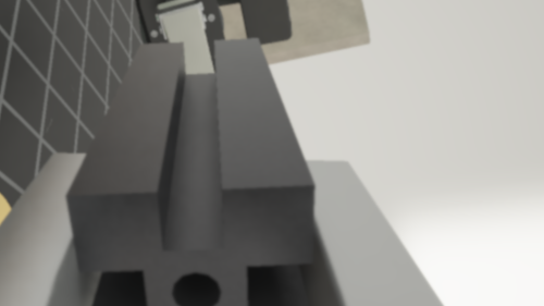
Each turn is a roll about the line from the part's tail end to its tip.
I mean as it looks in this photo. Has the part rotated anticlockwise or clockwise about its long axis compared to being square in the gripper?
Anticlockwise

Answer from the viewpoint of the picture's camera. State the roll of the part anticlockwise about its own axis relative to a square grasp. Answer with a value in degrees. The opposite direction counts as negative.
5

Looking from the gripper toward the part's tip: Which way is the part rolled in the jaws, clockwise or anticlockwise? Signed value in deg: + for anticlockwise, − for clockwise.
5

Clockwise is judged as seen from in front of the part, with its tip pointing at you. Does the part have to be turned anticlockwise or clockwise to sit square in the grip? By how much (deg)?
Anticlockwise, 5°
